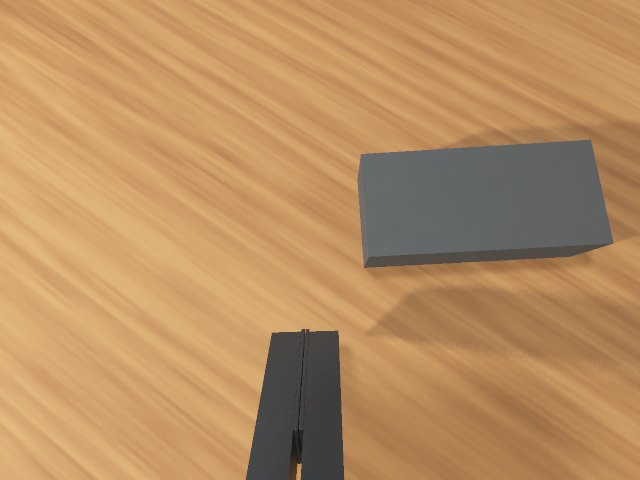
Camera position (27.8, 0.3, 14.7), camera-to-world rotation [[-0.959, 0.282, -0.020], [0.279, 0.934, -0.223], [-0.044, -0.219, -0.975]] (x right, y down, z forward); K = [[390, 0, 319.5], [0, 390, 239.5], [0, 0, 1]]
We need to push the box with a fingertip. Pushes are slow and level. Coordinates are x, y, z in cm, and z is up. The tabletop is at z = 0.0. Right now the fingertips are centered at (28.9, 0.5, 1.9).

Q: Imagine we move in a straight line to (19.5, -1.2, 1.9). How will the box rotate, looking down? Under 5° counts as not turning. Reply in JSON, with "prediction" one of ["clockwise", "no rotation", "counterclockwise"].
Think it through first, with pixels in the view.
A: The push goes from (306, 344) to (565, 211).
In the view, it goes mostly right.
The center of mass is at (470, 207). Projected to the push's height, it's at (476, 201).
The push's line passes below the center of mass.
Pushing right, below the center of mass, turns it counterclockwise.
Answer: {"prediction": "counterclockwise"}
